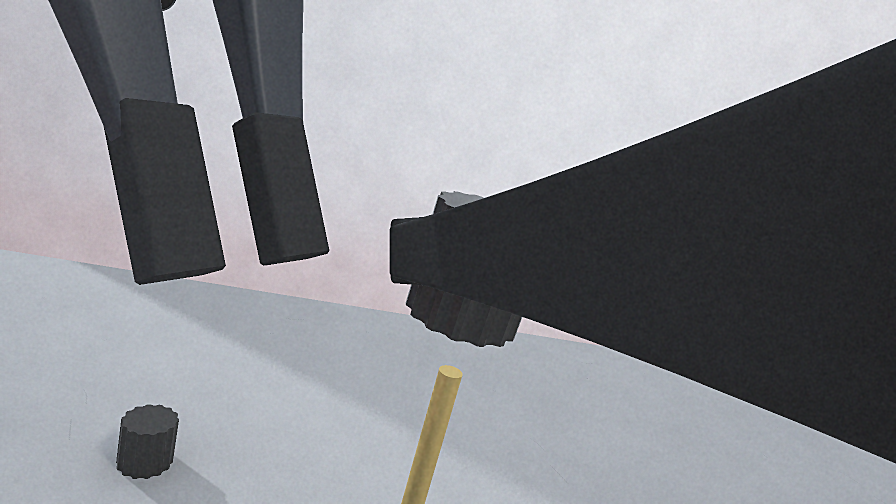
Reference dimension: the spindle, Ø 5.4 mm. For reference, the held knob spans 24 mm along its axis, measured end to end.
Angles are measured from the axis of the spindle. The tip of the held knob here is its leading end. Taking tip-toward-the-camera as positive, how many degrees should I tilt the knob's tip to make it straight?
2 degrees
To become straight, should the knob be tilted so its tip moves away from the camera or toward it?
It should be tilted so its tip moves toward the camera.
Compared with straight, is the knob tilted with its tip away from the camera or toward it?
It's tilted with its tip away from the camera.
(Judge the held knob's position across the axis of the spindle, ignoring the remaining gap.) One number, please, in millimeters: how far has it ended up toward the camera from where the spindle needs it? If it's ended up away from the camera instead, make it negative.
+1.4 mm
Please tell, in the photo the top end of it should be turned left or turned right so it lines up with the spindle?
left
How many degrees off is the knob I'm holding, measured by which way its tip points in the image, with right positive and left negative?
-3°
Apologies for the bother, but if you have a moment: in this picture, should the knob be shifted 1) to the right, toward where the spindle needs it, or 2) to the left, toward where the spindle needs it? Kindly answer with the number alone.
1
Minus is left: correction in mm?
1.2 mm
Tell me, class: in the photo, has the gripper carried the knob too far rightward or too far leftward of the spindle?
It has carried it too far leftward.
